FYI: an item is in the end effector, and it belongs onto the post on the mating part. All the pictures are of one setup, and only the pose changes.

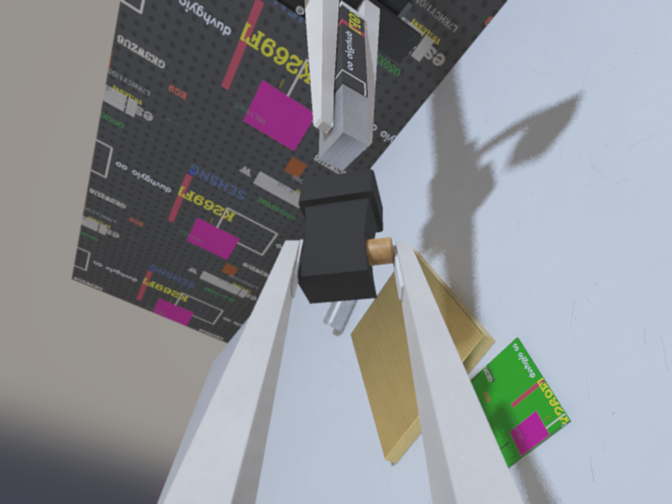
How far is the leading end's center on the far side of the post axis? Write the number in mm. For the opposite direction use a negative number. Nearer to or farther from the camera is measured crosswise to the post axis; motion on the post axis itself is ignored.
4
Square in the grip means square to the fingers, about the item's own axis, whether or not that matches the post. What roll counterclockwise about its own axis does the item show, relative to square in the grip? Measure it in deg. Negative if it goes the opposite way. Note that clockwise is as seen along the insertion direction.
14
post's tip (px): (343, 152)
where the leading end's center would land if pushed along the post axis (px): (343, 158)
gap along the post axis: 20 mm

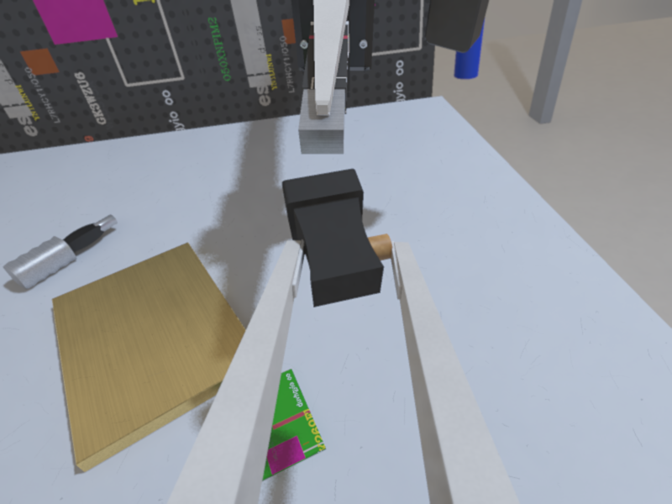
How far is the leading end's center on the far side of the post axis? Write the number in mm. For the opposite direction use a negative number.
7
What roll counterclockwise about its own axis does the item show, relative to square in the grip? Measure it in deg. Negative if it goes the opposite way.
0
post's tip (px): (321, 142)
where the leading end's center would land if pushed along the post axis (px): (323, 155)
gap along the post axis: 24 mm

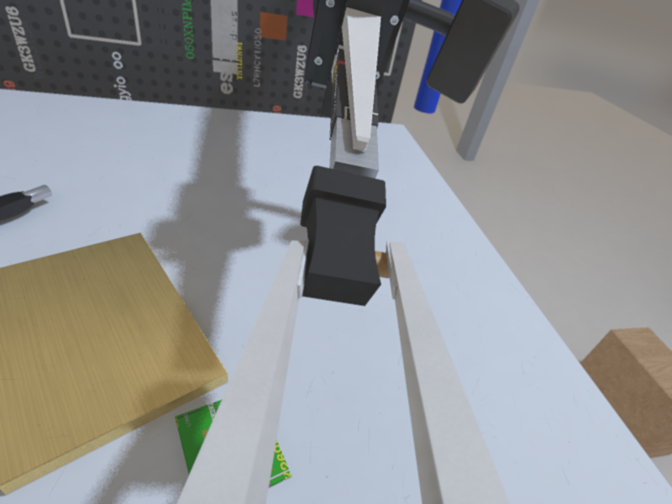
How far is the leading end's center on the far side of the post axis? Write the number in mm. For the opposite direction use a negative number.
-2
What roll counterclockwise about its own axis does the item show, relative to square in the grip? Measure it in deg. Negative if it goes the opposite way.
-16
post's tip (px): (353, 176)
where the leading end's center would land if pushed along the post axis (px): (343, 173)
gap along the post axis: 11 mm

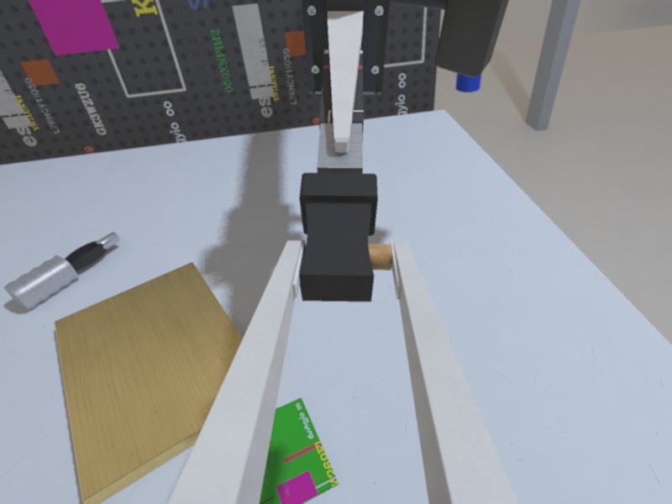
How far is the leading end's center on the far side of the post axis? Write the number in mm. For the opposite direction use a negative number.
0
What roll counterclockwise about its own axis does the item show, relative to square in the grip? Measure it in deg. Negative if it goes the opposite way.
0
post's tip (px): (339, 179)
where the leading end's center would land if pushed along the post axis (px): (339, 179)
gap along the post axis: 8 mm

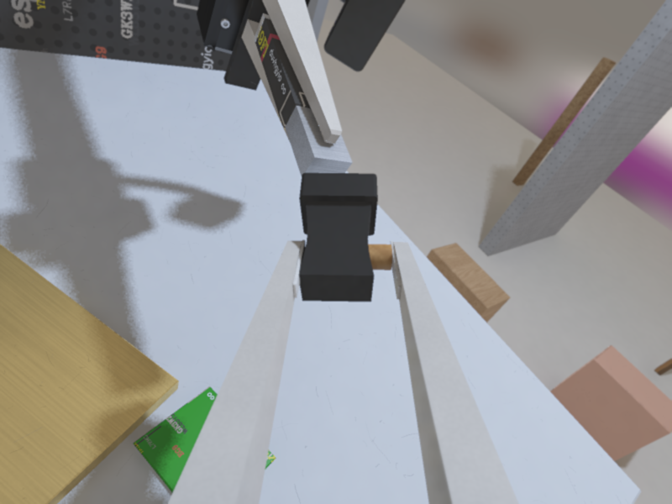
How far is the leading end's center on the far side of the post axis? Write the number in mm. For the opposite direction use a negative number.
-2
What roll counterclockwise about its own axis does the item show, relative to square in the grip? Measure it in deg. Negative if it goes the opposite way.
0
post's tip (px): (327, 170)
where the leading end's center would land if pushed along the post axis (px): (329, 167)
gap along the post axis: 14 mm

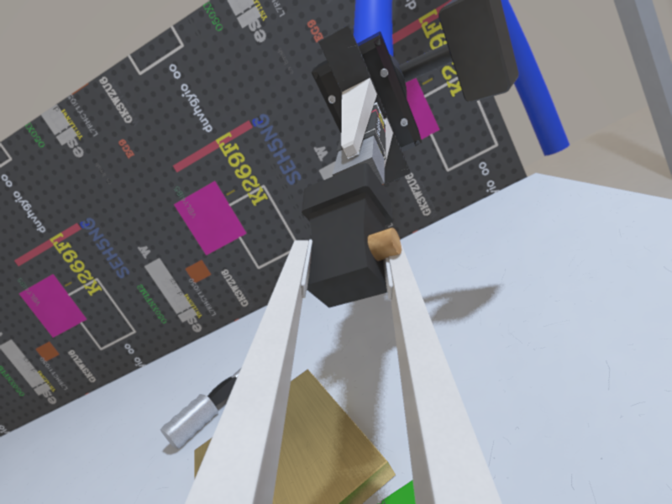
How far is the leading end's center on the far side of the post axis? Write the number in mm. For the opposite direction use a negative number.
2
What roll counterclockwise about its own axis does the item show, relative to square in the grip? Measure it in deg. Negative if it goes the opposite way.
30
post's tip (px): (358, 178)
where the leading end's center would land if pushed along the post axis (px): (350, 182)
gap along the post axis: 11 mm

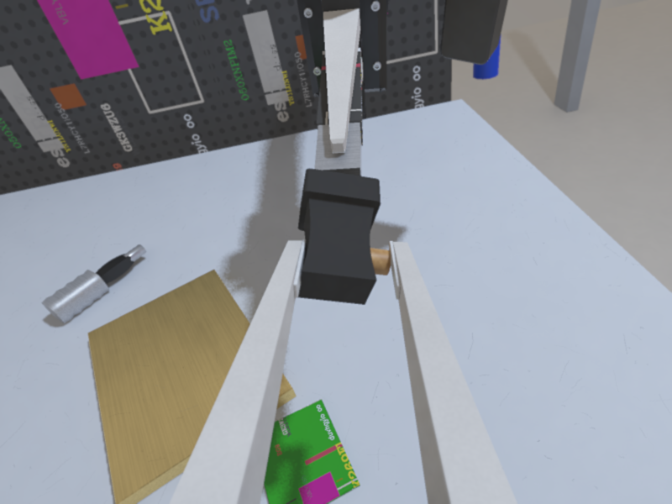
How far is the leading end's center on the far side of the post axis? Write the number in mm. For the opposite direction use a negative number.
0
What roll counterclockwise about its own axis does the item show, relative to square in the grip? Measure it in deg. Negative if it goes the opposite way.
-11
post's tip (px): (338, 180)
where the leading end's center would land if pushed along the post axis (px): (338, 180)
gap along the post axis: 7 mm

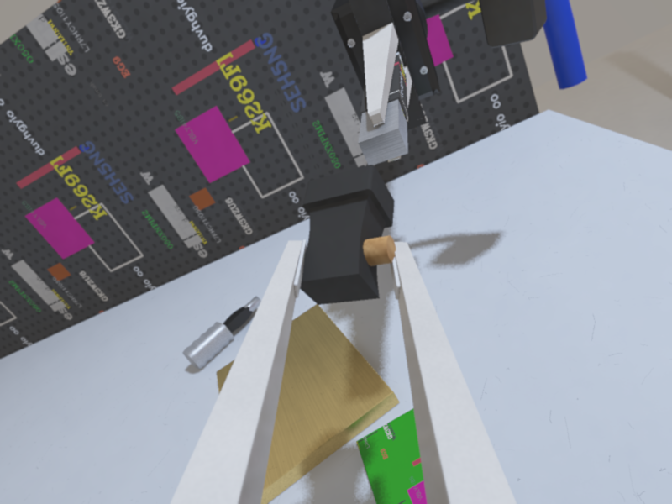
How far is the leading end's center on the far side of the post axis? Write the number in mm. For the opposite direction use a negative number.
5
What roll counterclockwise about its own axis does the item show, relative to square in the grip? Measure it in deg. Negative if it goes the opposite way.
27
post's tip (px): (383, 148)
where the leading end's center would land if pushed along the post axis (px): (356, 155)
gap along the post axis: 28 mm
